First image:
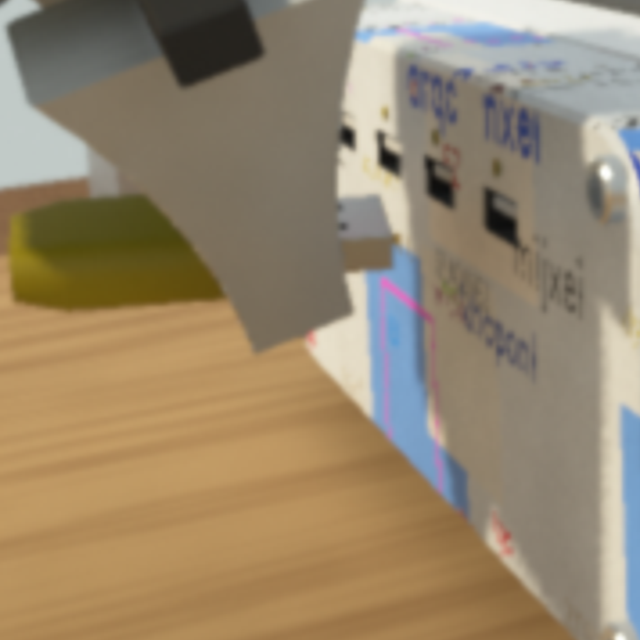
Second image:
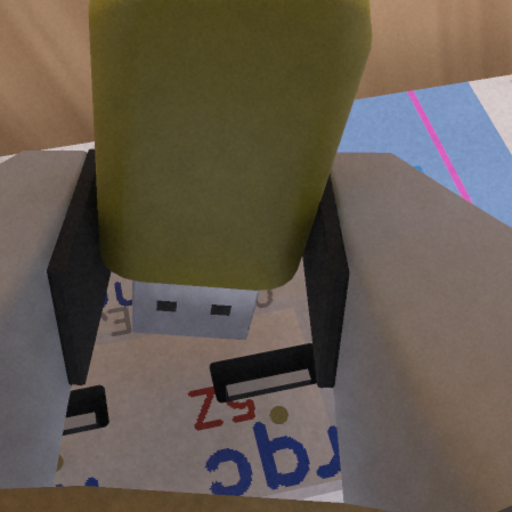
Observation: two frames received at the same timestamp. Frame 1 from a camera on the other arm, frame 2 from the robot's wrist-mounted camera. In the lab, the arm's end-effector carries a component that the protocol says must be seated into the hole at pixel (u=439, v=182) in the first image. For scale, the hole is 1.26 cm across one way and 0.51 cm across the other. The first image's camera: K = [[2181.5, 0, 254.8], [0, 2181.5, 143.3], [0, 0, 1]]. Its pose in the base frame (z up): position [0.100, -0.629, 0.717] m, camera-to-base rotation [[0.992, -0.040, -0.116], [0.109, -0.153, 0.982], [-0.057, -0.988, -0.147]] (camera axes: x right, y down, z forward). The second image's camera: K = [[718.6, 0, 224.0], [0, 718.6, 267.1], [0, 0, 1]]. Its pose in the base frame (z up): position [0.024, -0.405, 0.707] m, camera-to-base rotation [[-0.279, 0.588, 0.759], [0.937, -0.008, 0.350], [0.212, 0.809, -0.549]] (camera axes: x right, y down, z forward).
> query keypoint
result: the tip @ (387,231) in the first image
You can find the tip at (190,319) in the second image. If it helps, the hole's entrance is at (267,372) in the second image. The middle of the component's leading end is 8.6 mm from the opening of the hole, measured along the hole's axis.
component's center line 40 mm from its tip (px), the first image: (39,256)
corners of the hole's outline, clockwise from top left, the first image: (424,153), (453,168), (454,212), (426,195)
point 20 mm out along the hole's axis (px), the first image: (274,196)
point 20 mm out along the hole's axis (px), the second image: (276,275)
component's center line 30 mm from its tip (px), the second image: (220,100)
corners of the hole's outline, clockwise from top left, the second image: (208,363), (314,342), (326,381), (217,404)
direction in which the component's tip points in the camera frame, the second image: [-0.11, 0.58, 0.81]
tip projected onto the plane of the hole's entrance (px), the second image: (193,356)
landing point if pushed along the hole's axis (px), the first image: (458,224)
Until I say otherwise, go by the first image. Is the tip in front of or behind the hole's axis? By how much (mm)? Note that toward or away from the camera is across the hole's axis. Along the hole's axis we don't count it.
in front, 6.9 mm
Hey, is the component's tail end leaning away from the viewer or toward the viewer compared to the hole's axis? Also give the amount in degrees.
away, 7°
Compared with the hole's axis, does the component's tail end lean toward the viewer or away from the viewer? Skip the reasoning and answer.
away
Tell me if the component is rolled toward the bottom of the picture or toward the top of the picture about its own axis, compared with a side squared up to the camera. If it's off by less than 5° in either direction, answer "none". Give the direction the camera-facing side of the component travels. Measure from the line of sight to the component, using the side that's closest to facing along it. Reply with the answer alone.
down
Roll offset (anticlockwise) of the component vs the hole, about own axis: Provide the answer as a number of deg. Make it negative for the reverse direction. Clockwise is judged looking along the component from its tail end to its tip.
-13
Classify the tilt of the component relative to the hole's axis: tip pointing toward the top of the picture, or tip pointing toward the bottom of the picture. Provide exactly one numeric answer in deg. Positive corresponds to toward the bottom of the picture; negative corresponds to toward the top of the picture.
+1
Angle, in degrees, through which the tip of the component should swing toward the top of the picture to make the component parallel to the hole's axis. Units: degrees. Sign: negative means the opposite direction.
+1
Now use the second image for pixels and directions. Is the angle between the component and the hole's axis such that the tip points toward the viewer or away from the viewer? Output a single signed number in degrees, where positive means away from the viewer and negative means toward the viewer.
-2
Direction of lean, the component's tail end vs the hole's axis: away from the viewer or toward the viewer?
away
